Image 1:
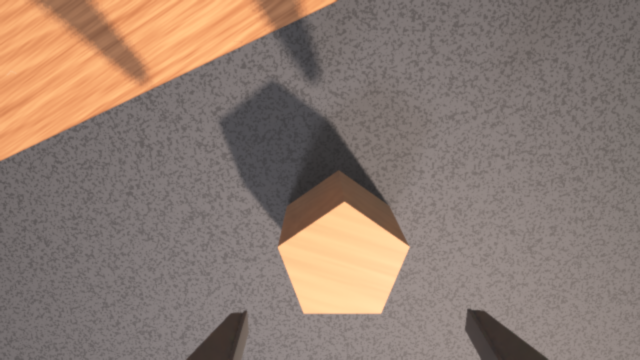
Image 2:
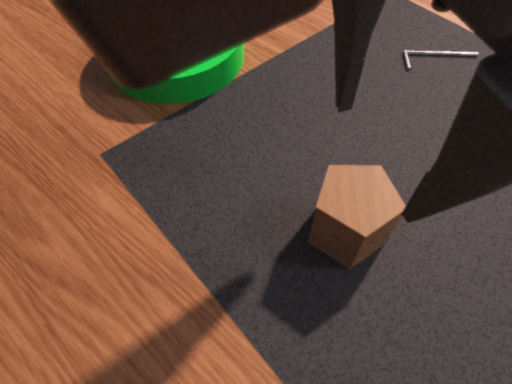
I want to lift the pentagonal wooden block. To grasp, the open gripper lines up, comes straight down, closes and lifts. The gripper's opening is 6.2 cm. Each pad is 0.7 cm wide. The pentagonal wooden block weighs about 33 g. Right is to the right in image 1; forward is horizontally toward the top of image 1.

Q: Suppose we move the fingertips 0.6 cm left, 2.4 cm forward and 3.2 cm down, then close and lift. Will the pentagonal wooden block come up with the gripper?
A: No
